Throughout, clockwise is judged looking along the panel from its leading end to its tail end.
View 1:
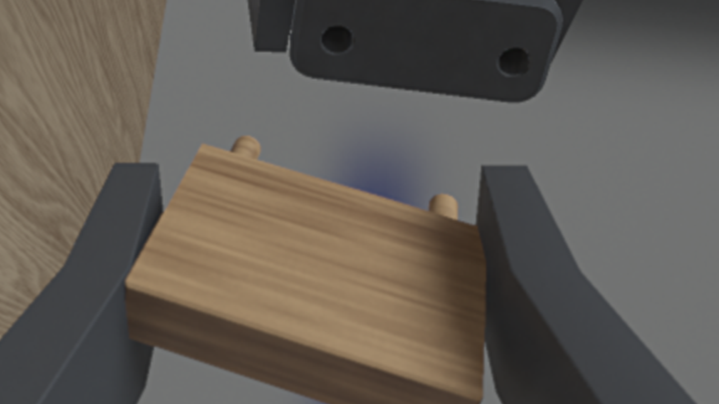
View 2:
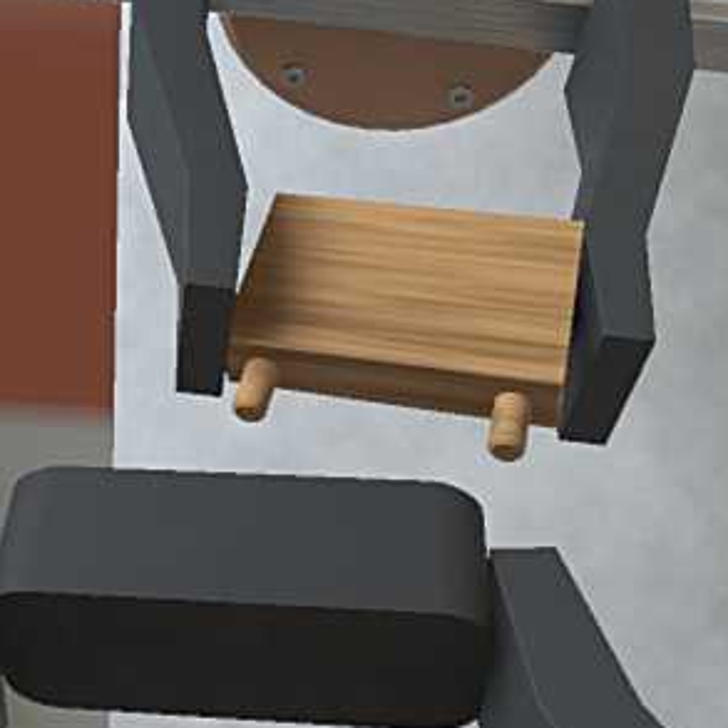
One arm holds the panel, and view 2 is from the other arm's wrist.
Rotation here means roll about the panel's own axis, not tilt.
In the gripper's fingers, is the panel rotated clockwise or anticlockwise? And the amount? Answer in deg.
12° anticlockwise
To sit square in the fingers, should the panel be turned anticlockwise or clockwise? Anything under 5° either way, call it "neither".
Clockwise
